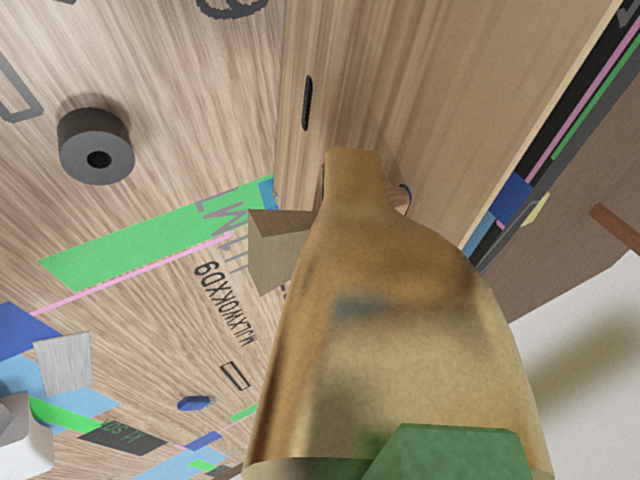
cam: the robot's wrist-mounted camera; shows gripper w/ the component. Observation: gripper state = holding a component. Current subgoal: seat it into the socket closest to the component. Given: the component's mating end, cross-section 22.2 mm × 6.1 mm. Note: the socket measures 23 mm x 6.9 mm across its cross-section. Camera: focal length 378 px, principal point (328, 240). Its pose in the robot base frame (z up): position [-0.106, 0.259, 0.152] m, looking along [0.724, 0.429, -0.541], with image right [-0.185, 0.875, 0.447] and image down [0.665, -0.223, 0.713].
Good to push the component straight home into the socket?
Yes. It's lined up and straight, so slide it straight in.
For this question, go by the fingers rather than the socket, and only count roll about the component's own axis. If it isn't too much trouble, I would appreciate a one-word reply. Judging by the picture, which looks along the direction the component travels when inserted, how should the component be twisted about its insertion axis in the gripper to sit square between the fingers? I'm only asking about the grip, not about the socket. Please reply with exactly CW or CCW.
CCW
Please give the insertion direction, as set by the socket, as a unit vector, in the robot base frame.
[-0.04, 1.00, 0.00]
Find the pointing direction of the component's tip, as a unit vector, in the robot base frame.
[-0.04, 1.00, 0.00]
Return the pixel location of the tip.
(395, 216)
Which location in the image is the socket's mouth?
(395, 215)
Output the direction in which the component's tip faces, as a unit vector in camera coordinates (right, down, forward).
[0.88, -0.25, 0.40]
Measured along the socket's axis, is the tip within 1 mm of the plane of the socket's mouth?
yes
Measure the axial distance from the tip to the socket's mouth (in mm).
0.4
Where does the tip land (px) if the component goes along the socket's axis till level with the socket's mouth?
(396, 216)
